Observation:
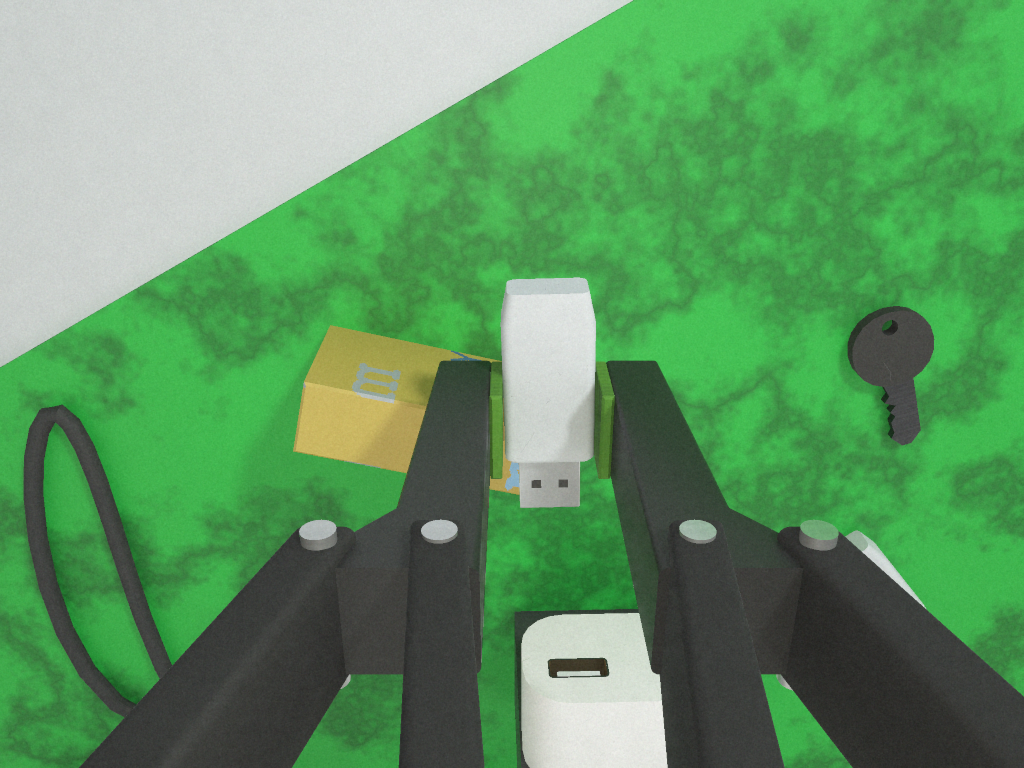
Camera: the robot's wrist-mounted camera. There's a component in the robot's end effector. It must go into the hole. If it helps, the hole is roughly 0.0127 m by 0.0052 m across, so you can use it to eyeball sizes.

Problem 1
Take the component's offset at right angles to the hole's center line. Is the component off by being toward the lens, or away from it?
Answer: Toward the lens, 1.6 mm.
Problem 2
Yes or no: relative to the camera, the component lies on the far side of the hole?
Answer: No
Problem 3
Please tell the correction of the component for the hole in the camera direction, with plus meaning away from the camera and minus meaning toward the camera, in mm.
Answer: +1.6 mm
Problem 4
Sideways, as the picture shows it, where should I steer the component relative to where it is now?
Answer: Further right
